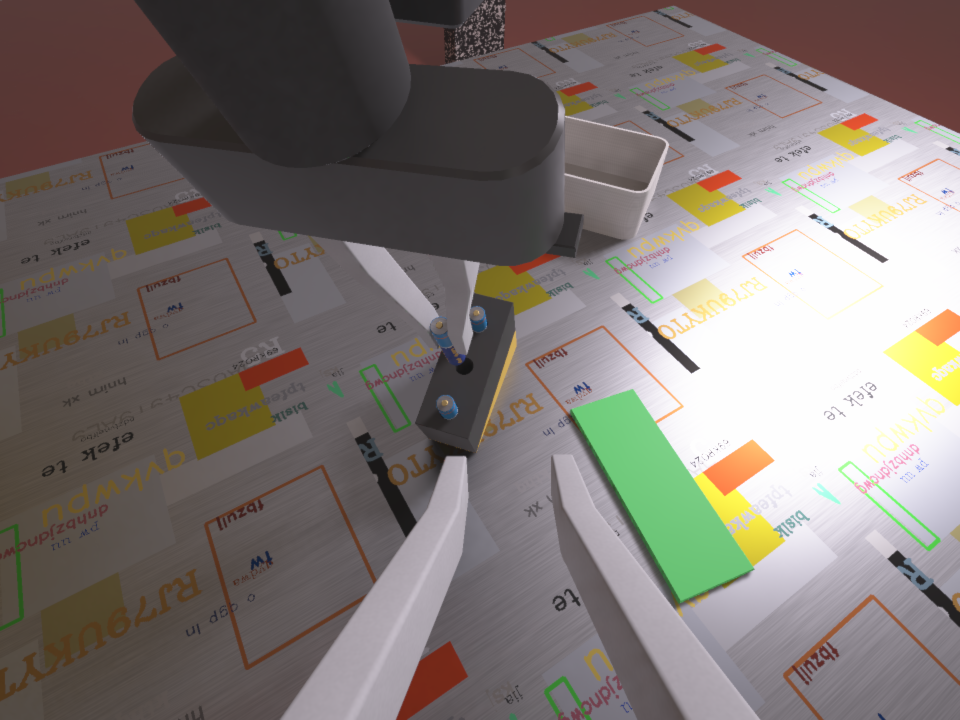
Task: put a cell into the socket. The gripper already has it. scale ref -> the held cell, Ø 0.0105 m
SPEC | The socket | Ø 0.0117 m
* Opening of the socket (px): (464, 366)
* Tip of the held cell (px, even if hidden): (456, 357)
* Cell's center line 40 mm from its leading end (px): (441, 329)
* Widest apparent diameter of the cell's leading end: 17 px
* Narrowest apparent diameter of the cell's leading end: 16 px
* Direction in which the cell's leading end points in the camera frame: [0.15, 0.35, 0.92]
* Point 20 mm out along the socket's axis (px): (460, 354)
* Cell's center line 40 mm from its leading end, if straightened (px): (445, 329)
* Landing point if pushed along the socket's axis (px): (461, 370)
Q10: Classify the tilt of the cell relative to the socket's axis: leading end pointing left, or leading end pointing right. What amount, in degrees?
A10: Right, 3 deg
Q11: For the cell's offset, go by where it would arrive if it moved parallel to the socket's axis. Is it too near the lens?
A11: Yes
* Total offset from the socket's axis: 3.3 mm
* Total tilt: 3 deg
